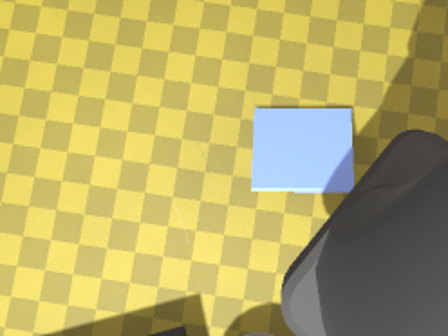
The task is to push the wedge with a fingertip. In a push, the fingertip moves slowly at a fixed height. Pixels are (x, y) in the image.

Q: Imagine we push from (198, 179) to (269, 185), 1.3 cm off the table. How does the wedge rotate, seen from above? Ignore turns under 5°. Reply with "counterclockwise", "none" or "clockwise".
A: counterclockwise
